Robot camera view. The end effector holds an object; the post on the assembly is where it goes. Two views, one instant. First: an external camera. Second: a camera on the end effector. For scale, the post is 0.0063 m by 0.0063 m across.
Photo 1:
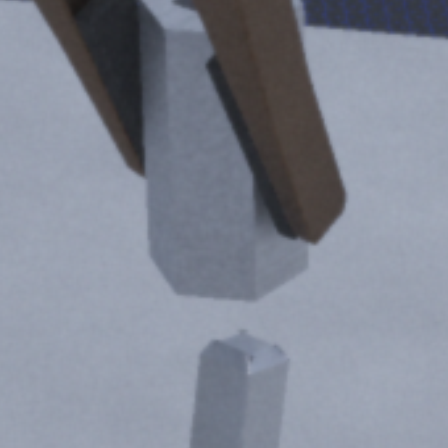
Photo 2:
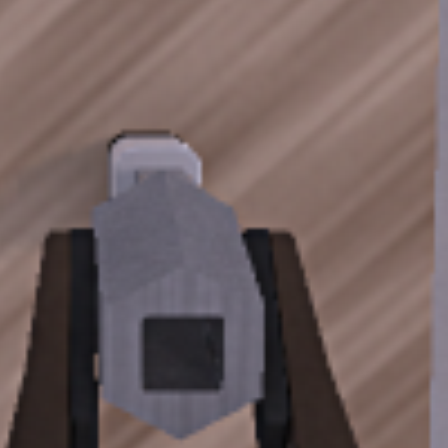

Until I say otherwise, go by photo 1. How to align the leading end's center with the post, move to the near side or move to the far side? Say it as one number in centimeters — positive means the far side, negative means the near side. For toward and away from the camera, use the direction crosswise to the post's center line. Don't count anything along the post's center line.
-0.2

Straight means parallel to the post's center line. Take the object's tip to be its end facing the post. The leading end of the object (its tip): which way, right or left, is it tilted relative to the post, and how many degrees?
Right, 7°

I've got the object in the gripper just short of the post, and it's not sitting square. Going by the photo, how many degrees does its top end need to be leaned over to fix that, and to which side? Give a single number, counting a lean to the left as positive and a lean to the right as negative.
-7°

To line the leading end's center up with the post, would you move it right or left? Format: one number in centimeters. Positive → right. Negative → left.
0.3

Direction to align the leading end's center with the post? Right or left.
Right
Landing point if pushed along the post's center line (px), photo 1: (220, 332)
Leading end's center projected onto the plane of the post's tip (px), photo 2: (158, 238)
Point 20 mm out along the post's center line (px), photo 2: (204, 259)
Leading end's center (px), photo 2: (162, 245)
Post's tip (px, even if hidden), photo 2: (190, 238)
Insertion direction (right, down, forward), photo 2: [0.00, -0.11, 0.99]

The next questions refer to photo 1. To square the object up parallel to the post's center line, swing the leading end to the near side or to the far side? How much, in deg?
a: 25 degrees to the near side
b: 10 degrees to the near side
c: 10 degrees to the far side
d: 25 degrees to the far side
b

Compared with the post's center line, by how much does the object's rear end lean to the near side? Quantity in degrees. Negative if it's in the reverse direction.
10
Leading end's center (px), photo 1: (228, 264)
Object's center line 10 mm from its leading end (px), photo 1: (225, 175)
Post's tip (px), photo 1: (246, 342)
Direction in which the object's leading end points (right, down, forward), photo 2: [-0.01, -0.32, 0.95]
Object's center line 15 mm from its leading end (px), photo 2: (171, 297)
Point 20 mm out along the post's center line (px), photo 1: (268, 150)
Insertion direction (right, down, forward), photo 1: [-0.04, 0.95, 0.31]
